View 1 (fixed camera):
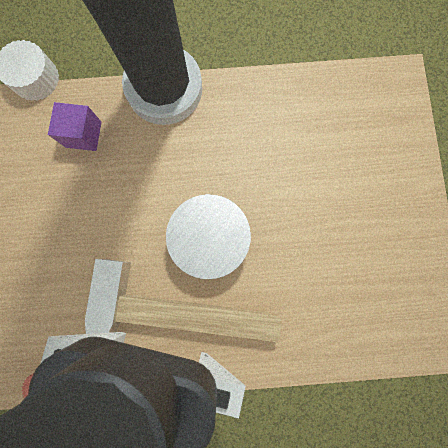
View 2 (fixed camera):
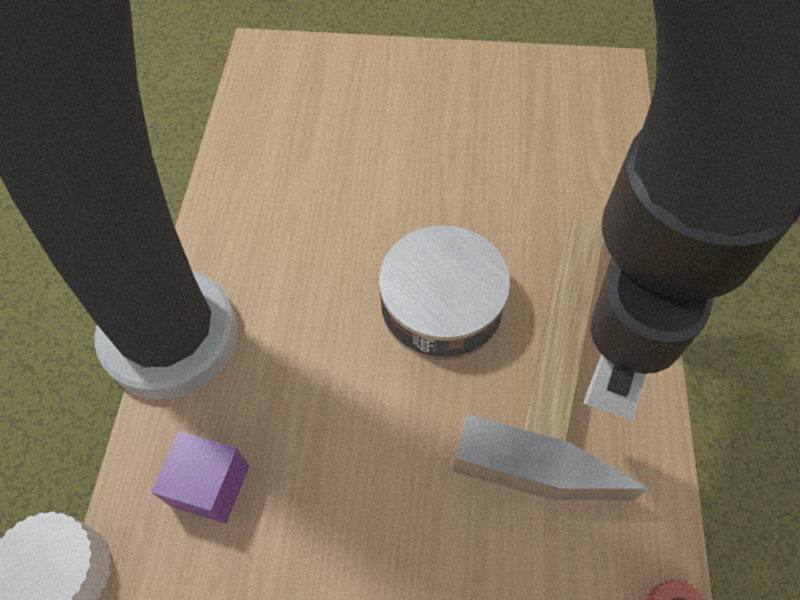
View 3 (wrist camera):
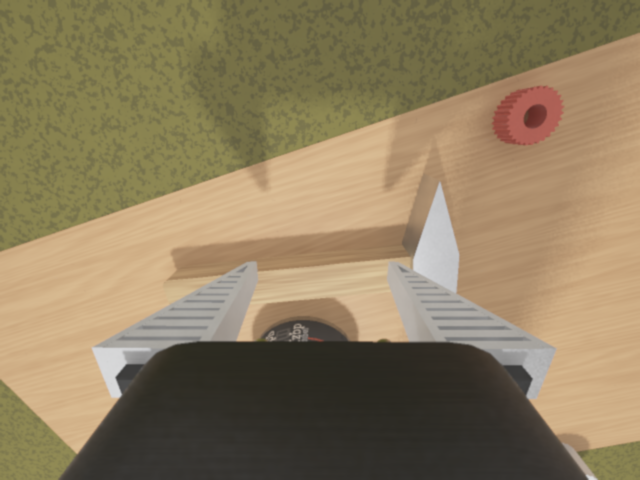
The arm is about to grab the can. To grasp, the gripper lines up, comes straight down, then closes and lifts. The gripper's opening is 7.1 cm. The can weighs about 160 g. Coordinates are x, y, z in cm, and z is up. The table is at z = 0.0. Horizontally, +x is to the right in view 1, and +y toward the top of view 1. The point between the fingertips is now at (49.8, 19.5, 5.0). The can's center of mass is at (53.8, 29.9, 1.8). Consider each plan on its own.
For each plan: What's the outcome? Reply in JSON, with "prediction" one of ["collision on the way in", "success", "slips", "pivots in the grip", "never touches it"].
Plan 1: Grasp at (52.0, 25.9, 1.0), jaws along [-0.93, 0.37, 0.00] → {"prediction": "slips"}
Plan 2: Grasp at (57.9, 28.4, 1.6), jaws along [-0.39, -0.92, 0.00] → {"prediction": "slips"}
